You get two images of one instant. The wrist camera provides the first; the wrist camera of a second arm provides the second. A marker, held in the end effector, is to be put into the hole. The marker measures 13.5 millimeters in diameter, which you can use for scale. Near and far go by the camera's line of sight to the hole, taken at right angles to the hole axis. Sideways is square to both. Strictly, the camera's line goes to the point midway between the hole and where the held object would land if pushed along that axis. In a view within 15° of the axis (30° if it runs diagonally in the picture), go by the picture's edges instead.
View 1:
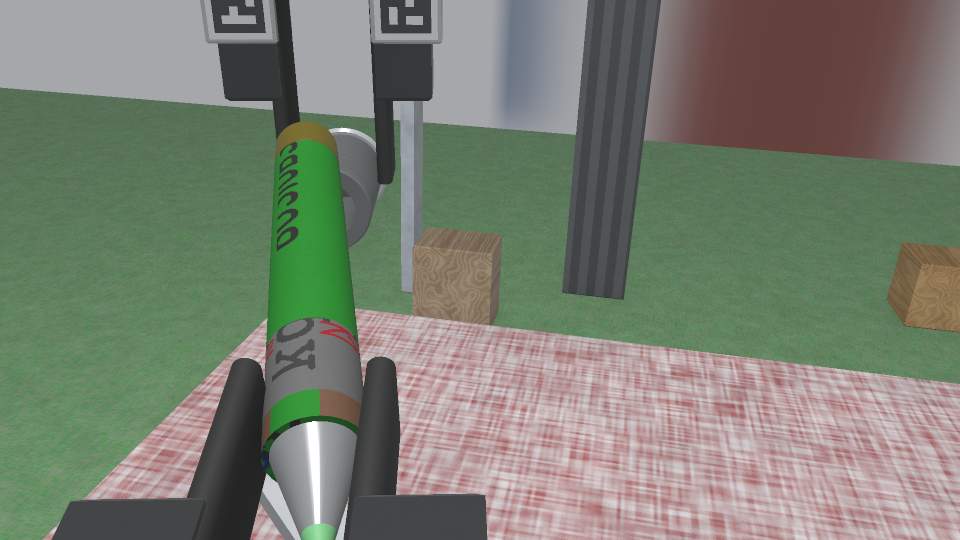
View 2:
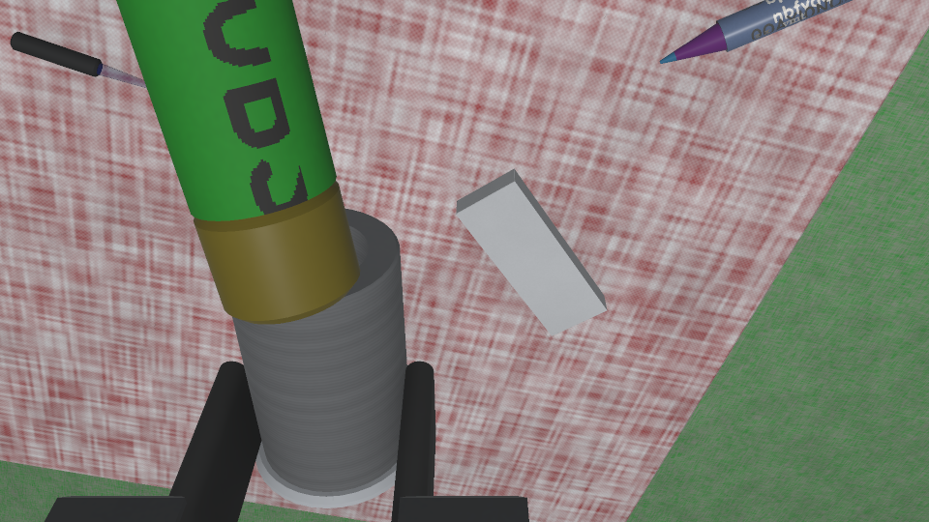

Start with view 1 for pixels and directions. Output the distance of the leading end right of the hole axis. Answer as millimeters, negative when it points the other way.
-10.7

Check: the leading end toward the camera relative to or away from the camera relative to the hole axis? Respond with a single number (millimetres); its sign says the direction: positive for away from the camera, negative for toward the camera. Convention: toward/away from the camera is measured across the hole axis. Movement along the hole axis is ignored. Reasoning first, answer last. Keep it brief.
View 1: leading end at (306, 147), hole at (326, 210)
View 2: leading end at (295, 294), hole at (311, 251)
Let g be the gap along the axis, d the offset away from view 1's camera, and s the offset to the right in view 1
s ≈ -10.7 mm
In view 1 it looks -11.1 mm out along the axis: 0.36 g + 0.93 d + 0.07 s = -11.1
In view 2 it looks -3.9 mm out along the axis: 0.83 g + 0.4 d + 0.4 s = -3.9
Solving: g = 7.2 mm, d = -13.9 mm
Answer: -13.9

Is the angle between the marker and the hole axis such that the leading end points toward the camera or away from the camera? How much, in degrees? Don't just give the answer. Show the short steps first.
Leading end at (306, 147)
50 mm back along its center line: (310, 271)
If it were straight, that would be at (254, 225)
The difference has a component of 18.7 px away from the camera
At about 5.43 px/mm, that's 18.7 / 5.43 = 3.4 mm
Its back end leans asin(3.4 / 50) = 4° that way, so its leading end points toward the camera
Answer: 4° toward

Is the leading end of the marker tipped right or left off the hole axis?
Left
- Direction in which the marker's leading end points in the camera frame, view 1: [-0.20, -0.55, 0.81]
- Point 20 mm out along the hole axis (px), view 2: (289, 97)
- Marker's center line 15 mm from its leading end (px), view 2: (251, 147)
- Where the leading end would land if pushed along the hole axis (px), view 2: (304, 346)
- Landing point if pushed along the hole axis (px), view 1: (311, 140)

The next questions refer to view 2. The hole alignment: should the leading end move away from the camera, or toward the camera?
Away

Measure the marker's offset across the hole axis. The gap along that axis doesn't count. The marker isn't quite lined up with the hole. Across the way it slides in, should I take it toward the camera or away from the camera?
away

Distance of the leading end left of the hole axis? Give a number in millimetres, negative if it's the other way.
+2.5

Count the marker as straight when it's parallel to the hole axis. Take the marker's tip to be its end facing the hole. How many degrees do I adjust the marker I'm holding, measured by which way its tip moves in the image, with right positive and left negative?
-6°

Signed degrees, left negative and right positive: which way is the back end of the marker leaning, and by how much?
-6°
